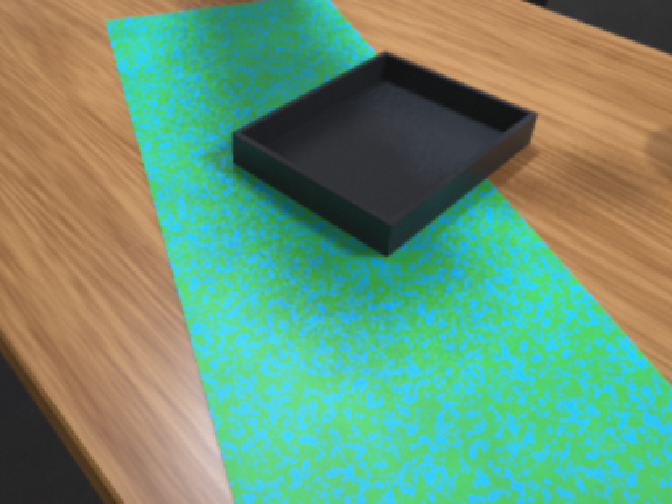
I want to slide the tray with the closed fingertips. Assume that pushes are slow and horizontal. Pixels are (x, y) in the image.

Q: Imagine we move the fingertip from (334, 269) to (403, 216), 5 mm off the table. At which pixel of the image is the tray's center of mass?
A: (385, 144)

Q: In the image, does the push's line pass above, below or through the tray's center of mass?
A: Below it

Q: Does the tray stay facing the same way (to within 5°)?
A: No.
